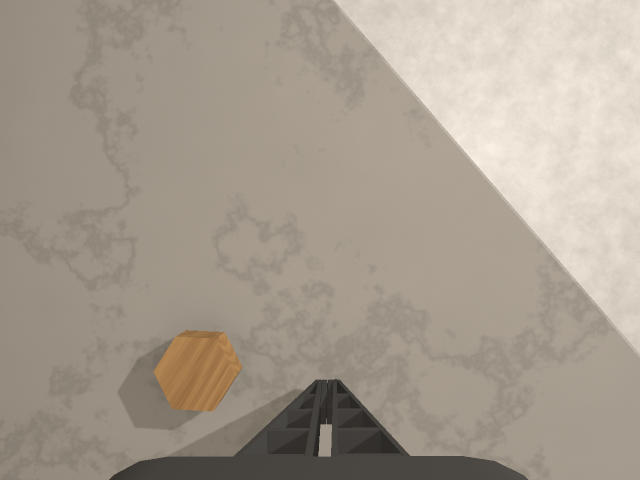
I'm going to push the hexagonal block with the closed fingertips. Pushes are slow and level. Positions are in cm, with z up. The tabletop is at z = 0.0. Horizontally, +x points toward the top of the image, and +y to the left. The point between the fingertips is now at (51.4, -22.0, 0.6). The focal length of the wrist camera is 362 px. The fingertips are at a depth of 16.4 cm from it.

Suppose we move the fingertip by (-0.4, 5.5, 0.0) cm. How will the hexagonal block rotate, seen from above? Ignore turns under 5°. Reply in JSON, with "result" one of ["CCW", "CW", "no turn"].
{"result": "CW"}

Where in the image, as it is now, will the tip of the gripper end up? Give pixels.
(207, 393)

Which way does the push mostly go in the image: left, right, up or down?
left

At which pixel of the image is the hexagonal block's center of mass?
(199, 369)

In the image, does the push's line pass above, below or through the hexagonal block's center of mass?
Below it

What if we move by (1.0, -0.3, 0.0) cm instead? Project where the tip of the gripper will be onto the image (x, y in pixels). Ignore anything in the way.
(333, 364)
